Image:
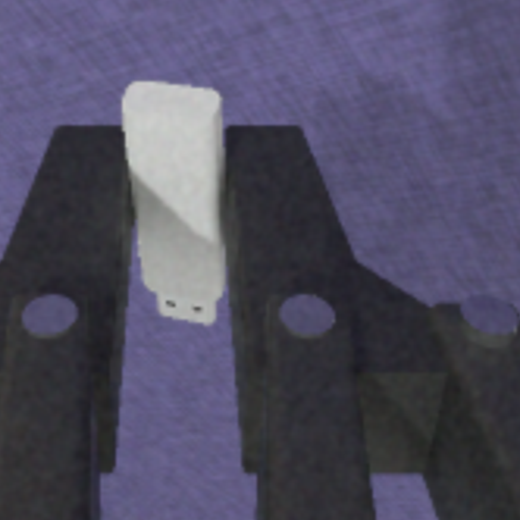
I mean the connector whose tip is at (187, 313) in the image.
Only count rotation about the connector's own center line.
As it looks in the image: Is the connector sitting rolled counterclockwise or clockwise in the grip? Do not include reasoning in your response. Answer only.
clockwise
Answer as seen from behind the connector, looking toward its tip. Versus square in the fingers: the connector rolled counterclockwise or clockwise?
clockwise
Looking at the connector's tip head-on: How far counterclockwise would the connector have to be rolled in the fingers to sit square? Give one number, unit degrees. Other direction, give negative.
-15
